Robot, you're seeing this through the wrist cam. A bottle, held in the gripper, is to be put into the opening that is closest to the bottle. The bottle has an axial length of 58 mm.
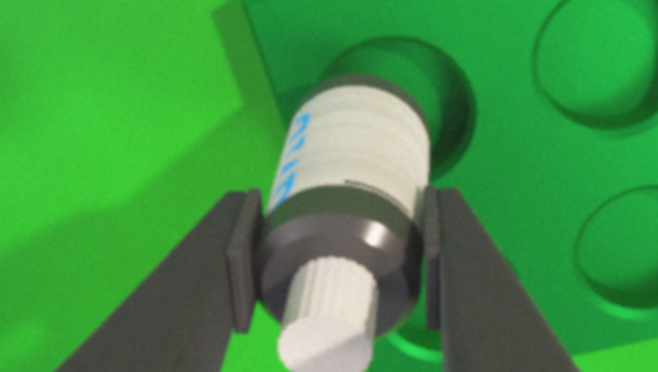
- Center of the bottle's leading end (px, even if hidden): [361, 129]
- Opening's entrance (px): [393, 115]
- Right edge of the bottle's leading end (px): [417, 134]
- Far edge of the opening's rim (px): [388, 183]
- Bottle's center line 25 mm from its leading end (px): [348, 207]
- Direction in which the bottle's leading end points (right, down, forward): [0.04, -0.55, 0.83]
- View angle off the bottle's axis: 31°
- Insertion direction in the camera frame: [-0.01, -0.43, 0.90]
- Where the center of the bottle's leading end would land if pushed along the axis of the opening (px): [363, 113]

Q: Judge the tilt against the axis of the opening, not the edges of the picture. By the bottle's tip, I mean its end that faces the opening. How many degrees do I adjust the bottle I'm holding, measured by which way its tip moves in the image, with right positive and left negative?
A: -2°

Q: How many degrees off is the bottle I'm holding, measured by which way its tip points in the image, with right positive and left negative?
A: 2°

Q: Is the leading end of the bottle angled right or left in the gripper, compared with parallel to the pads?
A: Right

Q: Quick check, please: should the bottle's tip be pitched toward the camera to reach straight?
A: No

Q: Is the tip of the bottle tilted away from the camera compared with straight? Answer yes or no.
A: no
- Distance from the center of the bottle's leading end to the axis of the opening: 5.9 mm
